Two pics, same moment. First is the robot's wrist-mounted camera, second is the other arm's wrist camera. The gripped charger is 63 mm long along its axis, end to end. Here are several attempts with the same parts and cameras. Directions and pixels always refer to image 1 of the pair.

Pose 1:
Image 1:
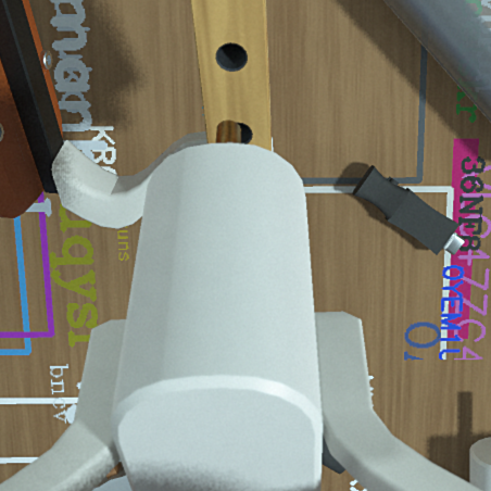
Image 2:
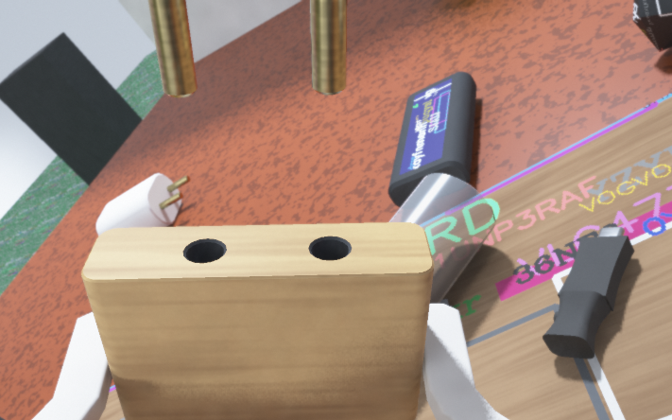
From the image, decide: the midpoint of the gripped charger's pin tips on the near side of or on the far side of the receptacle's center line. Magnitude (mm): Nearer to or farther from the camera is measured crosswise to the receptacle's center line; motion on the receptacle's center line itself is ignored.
0.0 mm
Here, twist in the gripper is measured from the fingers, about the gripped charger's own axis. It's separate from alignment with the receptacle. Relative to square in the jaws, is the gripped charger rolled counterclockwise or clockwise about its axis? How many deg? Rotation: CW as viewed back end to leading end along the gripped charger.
0°
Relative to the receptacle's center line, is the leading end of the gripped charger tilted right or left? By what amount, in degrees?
0°
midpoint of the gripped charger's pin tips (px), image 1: [232, 170]
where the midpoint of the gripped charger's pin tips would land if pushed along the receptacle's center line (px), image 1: [234, 97]
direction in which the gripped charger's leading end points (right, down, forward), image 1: [-0.04, -0.72, 0.69]

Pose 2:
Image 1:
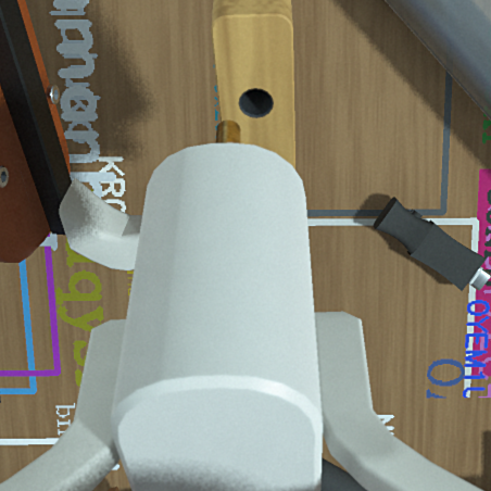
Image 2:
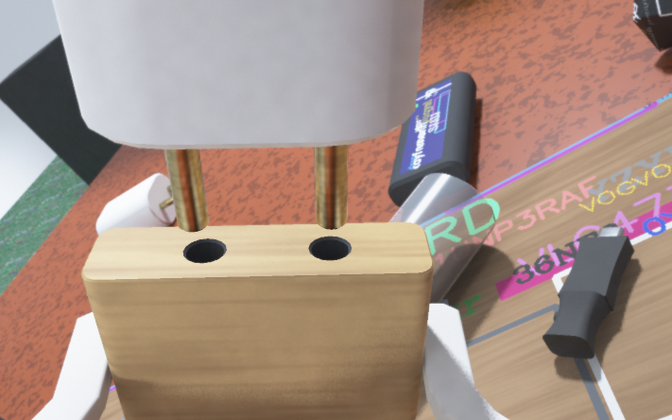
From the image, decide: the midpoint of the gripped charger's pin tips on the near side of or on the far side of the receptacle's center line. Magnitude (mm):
far side, 0.4 mm
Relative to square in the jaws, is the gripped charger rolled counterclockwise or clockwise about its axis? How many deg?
0°
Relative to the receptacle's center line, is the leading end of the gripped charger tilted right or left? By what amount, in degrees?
0°
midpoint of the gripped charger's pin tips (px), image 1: [232, 170]
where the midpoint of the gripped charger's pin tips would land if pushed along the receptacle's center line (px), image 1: [233, 145]
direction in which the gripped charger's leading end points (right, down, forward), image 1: [-0.04, -0.72, 0.69]

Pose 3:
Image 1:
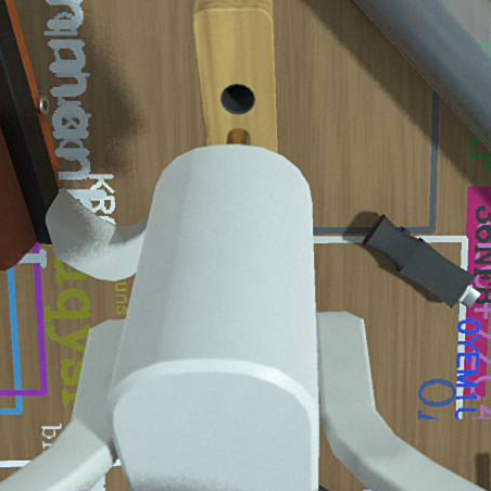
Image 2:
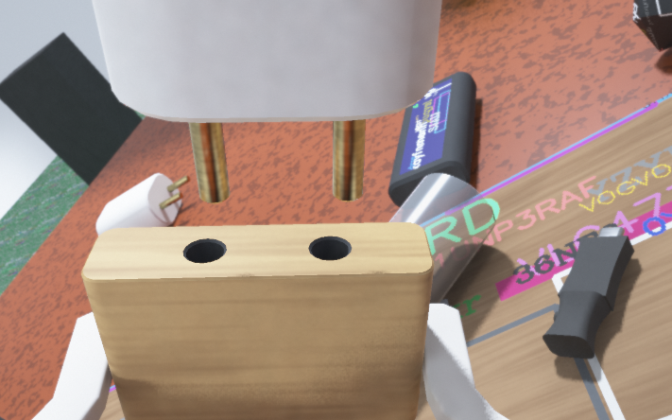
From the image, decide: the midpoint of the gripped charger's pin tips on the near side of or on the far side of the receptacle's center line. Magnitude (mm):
far side, 2.5 mm
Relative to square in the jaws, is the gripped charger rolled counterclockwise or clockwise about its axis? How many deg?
0°
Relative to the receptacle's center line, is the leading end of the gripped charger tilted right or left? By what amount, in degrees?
right, 2°
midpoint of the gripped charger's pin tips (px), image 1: [242, 179]
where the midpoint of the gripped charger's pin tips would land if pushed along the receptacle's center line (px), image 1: [242, 153]
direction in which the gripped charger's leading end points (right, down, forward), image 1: [0.00, -0.68, 0.73]

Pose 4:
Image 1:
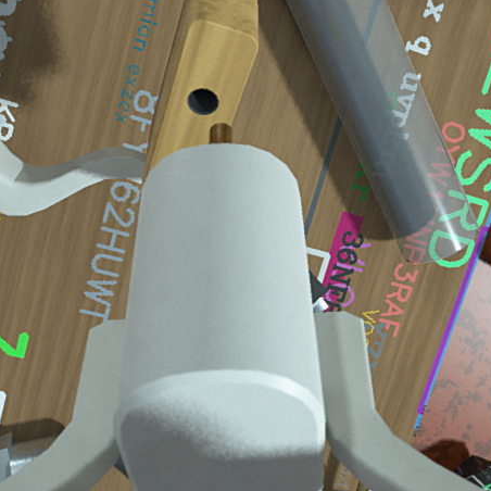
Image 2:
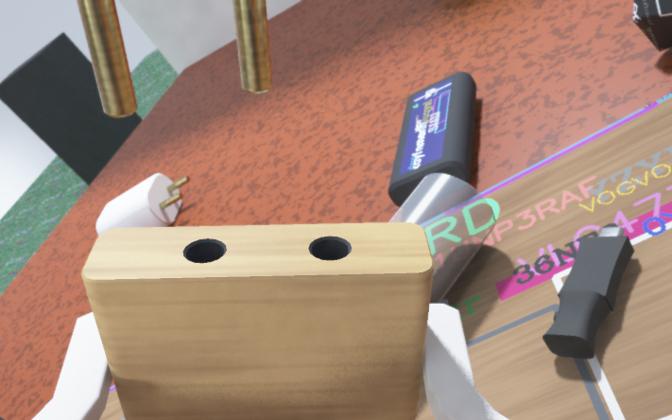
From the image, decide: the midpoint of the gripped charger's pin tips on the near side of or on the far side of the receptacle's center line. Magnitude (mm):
near side, 8.0 mm
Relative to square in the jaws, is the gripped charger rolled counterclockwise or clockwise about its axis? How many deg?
0°
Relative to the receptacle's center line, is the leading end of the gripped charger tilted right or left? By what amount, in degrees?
left, 1°
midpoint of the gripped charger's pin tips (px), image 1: [225, 173]
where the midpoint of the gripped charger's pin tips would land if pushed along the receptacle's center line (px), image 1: [227, 109]
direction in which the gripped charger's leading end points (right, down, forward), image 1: [-0.07, -0.71, 0.70]

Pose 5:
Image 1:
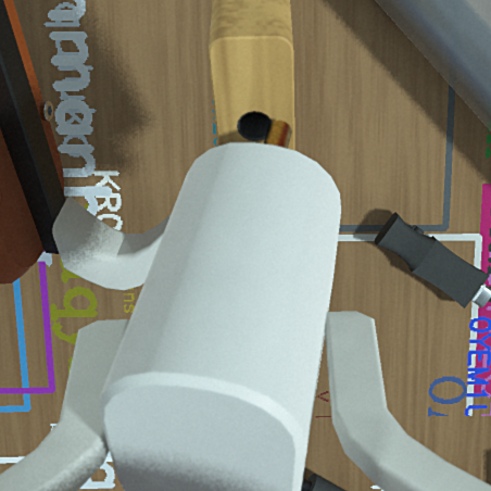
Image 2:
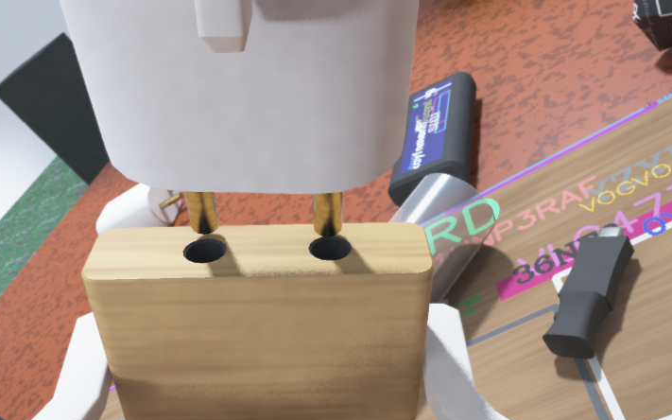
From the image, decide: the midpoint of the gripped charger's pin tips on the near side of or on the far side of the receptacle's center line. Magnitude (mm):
near side, 0.3 mm
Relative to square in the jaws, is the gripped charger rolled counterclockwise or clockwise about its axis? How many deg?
clockwise, 3°
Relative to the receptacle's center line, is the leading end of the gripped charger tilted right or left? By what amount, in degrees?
right, 11°
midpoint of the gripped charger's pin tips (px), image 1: [278, 170]
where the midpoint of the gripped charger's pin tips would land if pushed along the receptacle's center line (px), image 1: [278, 166]
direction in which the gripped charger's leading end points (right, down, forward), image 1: [0.15, -0.72, 0.68]
